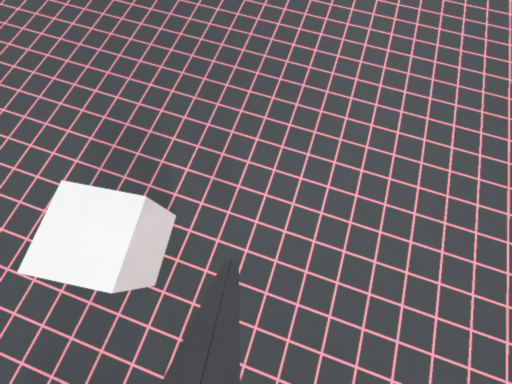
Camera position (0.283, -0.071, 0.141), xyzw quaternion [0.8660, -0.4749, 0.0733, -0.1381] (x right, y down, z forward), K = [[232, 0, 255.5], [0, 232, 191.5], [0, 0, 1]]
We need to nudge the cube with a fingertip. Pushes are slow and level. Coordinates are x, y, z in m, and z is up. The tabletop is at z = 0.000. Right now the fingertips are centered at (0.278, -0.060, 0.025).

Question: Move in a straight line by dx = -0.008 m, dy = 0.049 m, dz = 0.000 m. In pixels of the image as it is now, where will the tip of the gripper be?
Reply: (143, 221)

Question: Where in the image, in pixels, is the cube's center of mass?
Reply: (112, 238)

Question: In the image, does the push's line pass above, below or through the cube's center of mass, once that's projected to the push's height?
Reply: Above it

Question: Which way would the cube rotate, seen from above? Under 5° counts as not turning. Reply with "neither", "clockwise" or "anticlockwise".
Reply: anticlockwise
